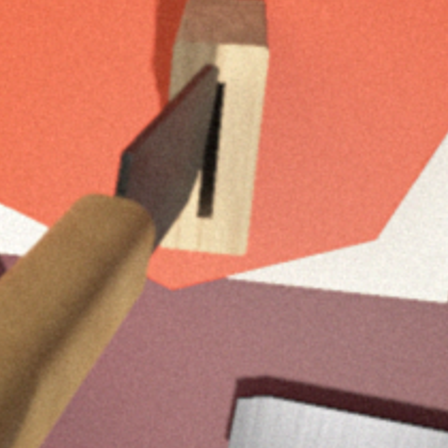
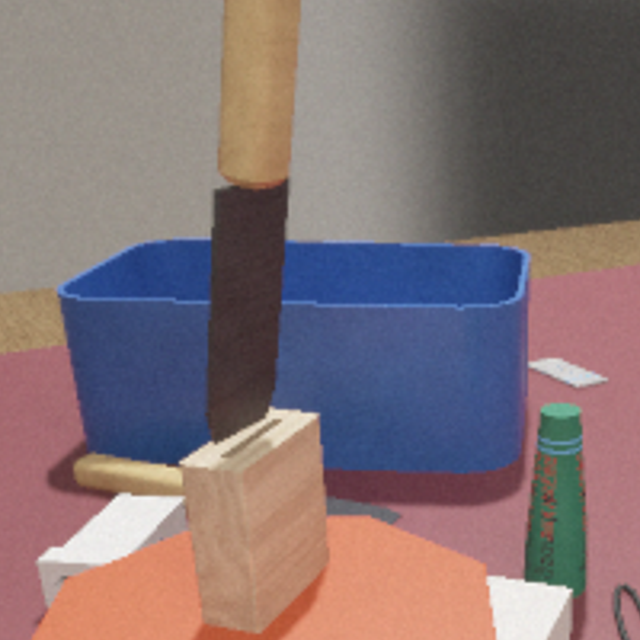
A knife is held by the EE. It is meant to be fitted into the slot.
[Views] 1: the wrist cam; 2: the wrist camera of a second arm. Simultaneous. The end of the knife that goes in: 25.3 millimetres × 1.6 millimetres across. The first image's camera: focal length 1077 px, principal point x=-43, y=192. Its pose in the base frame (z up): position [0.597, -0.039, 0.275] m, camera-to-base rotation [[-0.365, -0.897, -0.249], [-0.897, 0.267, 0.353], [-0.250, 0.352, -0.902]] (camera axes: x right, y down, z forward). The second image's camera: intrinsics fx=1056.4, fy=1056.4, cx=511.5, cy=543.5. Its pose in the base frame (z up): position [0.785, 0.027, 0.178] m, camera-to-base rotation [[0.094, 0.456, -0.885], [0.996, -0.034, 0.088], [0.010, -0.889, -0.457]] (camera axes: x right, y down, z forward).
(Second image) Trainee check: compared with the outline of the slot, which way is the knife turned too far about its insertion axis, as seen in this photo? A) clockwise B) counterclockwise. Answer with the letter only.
A
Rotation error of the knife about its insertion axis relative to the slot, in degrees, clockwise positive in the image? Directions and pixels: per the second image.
+5
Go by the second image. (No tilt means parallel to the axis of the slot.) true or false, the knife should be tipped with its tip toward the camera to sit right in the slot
true
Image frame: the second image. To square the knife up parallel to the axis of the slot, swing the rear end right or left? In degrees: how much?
8° left
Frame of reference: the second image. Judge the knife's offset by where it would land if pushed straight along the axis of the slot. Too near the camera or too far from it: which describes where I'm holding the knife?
Too near the camera.
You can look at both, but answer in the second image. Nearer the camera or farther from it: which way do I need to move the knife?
Farther from it.
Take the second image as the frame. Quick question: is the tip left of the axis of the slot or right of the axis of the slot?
left
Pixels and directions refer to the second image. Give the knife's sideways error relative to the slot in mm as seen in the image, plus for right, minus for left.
-2.8 mm
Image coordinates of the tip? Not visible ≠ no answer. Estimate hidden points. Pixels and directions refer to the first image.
x=207, y=122
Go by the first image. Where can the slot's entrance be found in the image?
x=210, y=151
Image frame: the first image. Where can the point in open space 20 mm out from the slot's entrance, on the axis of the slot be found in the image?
x=206, y=189
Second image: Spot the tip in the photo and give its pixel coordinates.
x=240, y=430
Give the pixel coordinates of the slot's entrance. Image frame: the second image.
x=253, y=437
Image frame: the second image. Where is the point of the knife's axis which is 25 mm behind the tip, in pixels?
x=245, y=331
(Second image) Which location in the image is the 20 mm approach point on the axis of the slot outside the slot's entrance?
x=244, y=358
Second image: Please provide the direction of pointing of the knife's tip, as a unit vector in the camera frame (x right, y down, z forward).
[-0.18, 0.85, 0.50]
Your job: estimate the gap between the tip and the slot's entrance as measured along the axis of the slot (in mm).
4.4
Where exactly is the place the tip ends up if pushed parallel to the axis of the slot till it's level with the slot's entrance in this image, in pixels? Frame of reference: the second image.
x=242, y=448
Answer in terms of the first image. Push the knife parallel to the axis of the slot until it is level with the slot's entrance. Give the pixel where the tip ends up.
x=208, y=115
